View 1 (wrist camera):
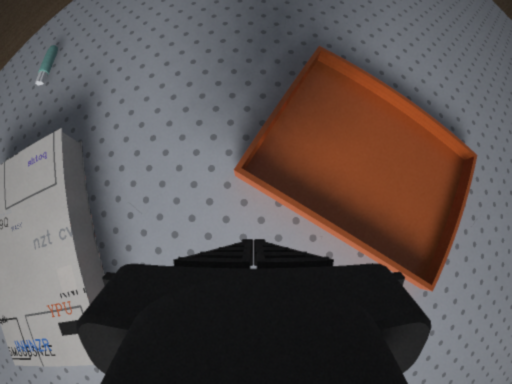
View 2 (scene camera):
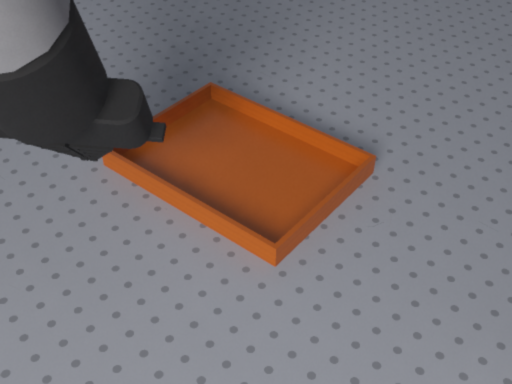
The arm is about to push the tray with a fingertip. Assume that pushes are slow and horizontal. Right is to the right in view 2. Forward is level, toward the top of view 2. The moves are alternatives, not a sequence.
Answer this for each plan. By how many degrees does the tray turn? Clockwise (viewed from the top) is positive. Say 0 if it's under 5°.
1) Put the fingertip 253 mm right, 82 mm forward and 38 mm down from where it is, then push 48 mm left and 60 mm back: 16
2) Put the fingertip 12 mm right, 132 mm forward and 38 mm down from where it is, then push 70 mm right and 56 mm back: 0
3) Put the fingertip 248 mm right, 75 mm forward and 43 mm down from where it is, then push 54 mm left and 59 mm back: 22
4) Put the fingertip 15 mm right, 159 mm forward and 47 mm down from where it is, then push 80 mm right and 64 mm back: 10
